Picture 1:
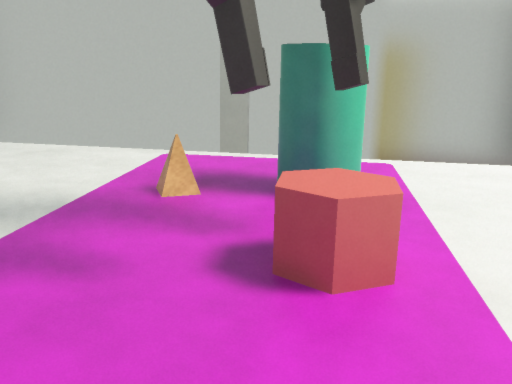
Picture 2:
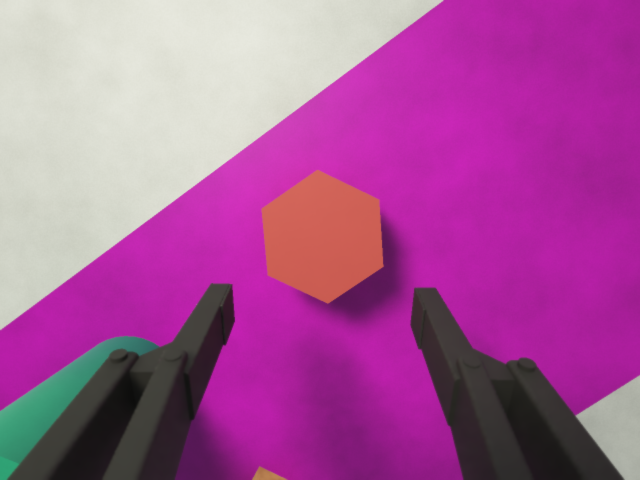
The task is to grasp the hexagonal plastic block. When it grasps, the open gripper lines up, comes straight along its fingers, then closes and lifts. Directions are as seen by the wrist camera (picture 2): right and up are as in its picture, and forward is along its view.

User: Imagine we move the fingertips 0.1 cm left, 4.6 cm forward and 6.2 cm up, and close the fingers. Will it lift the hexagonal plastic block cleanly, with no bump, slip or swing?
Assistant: No.

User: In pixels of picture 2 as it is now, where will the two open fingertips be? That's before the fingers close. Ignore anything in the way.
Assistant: (250, 166) and (389, 168)

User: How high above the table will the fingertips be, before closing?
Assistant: 3.4 cm

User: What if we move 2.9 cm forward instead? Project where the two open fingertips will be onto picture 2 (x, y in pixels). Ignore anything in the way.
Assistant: (246, 293) and (398, 296)

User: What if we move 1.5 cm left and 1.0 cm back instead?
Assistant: (186, 306) and (375, 310)

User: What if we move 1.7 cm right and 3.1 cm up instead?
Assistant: (277, 223) and (455, 227)

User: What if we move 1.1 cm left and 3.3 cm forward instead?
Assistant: (226, 292) and (374, 295)

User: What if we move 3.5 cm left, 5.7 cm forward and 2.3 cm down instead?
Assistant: (190, 330) and (322, 333)

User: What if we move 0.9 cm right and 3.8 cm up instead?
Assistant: (256, 204) and (435, 208)

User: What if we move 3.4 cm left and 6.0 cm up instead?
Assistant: (146, 150) and (324, 153)
